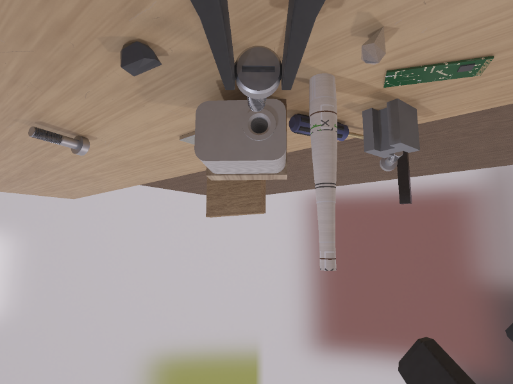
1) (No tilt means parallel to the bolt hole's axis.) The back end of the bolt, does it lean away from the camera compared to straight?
No
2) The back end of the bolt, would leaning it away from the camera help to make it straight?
Yes
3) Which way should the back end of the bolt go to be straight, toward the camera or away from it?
Away from the camera, by 11°.
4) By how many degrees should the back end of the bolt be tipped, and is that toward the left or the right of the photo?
4°, toward the left.
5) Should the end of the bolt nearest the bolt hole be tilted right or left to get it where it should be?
right
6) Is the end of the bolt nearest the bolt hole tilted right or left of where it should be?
left
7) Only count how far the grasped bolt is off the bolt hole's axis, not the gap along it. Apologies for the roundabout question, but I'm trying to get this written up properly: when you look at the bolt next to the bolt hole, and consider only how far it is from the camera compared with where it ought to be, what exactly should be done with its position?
Move it closer to the camera
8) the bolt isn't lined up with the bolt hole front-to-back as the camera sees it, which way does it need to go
forward, toward the camera
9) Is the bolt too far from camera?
Yes
